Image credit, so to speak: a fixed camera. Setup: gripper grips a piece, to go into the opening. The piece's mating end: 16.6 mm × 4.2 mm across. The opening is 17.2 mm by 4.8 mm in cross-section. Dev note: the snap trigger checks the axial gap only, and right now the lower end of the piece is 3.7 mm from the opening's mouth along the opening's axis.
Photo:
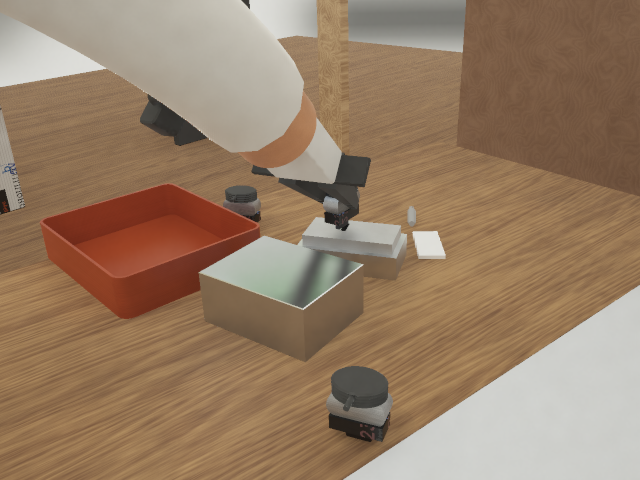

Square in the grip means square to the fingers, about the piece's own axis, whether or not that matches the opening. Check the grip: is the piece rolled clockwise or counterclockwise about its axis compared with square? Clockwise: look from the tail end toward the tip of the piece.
clockwise
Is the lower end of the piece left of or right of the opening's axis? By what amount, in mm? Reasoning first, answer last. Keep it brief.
Tip at (342, 226), opening at (345, 227)
Gap along the axis ≈ 3.7 mm
Pushed straight in, it lands at (342, 229)
Its miss has a component of 3.1 px left
Scale that way ≈ 1.08 px/mm
Offset = 3.1 / 1.08 = 2.9 mm
Final answer: left, 2.9 mm
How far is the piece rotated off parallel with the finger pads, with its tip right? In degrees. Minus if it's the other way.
0
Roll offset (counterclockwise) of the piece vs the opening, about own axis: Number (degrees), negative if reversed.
-18
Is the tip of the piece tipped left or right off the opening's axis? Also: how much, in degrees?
0°
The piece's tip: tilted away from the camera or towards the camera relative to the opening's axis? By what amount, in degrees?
0°
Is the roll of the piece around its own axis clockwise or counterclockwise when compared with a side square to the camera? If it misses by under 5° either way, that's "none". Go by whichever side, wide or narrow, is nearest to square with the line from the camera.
clockwise
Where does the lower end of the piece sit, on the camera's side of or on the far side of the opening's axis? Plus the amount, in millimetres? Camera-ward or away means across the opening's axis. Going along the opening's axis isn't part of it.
Unclear from this view: probably between 8.0 mm to the camera's side and 2.0 mm to the far side. I'd look again from closer, or from another side.
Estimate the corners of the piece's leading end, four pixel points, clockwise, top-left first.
(335, 228), (344, 222), (348, 223), (339, 229)
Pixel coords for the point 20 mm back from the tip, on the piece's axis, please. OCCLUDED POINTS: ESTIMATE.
(341, 205)
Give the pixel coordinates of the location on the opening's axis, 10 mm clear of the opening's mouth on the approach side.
(345, 217)
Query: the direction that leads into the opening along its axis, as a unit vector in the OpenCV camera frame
[0.03, 0.90, 0.43]
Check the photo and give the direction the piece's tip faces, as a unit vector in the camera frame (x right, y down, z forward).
[0.03, 0.90, 0.43]
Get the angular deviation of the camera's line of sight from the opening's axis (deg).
66°
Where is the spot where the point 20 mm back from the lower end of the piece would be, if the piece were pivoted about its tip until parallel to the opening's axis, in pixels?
(341, 205)
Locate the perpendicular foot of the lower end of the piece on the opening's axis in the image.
(345, 223)
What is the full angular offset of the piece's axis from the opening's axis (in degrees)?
0°
